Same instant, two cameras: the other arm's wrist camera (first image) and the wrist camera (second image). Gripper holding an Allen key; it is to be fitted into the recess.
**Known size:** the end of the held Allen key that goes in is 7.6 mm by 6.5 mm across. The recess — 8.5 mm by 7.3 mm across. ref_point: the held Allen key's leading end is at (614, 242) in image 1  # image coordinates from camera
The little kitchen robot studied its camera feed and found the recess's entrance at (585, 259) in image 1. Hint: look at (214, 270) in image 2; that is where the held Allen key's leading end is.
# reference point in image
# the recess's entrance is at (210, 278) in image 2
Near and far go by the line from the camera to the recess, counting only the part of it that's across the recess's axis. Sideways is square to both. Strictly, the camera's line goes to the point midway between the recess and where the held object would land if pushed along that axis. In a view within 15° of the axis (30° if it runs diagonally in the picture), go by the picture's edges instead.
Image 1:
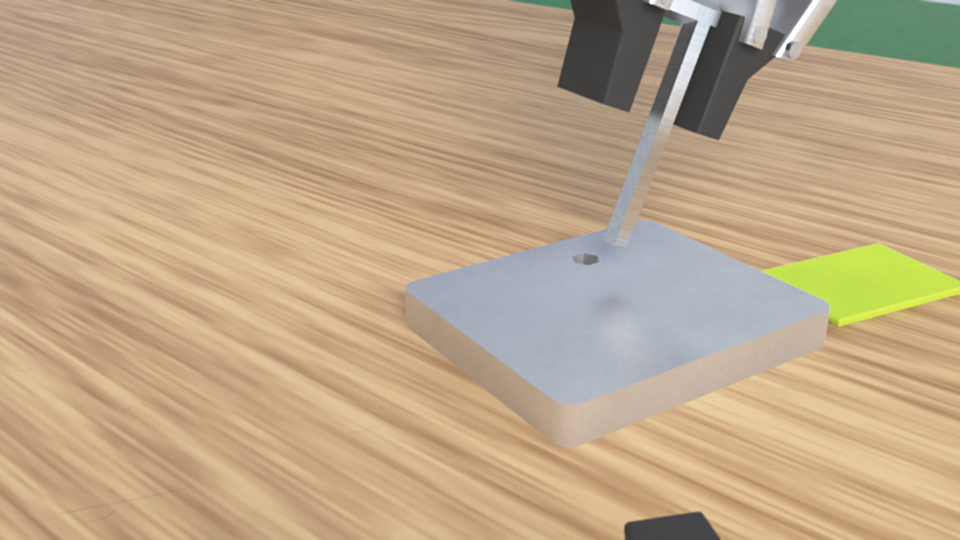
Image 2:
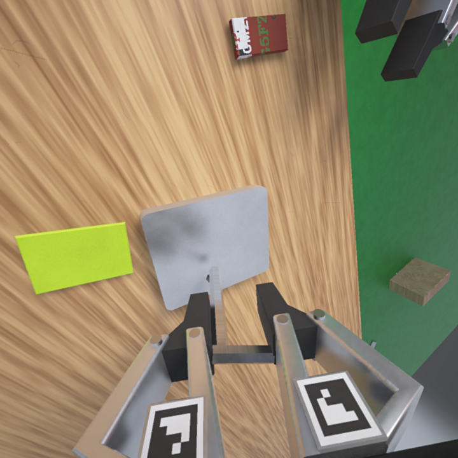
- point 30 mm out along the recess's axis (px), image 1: (590, 157)
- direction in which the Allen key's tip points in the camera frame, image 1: [-0.32, 0.92, 0.22]
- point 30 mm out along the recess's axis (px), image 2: (229, 302)
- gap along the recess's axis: 10 mm
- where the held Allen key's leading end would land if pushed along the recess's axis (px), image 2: (209, 263)
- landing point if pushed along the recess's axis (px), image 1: (612, 275)

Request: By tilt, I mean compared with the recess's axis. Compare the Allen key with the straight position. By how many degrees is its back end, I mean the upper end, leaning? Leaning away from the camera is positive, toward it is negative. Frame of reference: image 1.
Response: +14°

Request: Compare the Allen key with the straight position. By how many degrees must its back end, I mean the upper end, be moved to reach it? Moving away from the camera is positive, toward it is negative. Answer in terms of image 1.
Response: -14°

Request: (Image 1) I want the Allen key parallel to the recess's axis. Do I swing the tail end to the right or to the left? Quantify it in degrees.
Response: 17 degrees left

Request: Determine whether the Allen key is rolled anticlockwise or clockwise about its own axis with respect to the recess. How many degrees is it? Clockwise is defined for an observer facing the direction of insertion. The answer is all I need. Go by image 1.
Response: 13 degrees clockwise

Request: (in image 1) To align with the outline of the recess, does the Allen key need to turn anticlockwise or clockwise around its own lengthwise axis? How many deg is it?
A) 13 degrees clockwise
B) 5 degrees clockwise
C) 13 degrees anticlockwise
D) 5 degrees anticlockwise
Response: C

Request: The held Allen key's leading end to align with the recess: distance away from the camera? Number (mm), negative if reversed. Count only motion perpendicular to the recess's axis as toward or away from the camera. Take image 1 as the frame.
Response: 10
